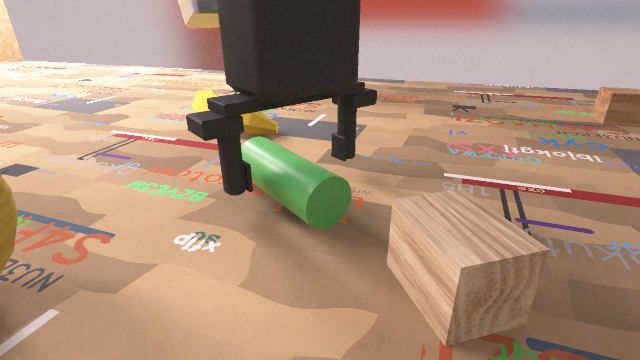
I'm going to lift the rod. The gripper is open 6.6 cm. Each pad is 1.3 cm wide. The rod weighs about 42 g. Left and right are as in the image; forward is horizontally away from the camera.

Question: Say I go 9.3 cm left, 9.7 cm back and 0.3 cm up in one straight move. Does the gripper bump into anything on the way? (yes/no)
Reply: yes
